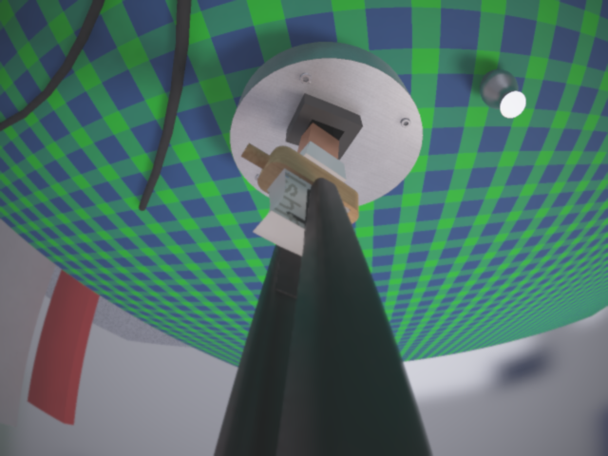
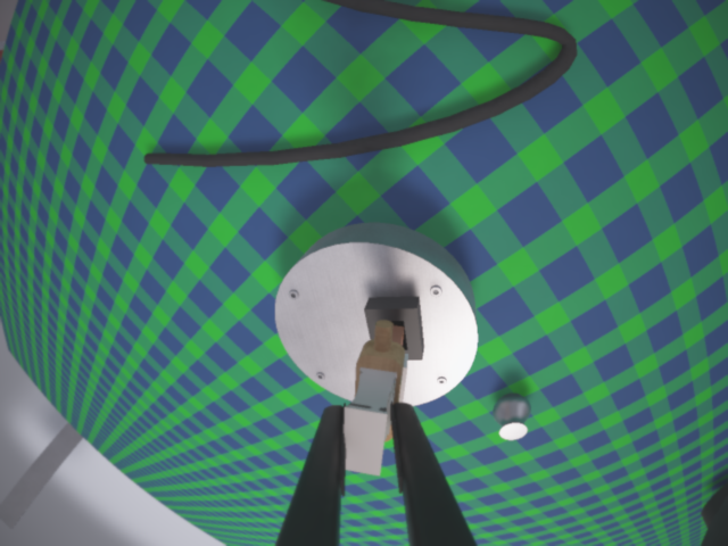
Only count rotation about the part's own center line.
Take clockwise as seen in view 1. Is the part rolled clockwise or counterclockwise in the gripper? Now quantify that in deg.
clockwise, 5°
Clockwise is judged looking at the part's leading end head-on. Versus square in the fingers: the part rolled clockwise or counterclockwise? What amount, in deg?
counterclockwise, 5°
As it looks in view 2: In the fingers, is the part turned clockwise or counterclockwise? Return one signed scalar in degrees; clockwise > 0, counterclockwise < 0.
5
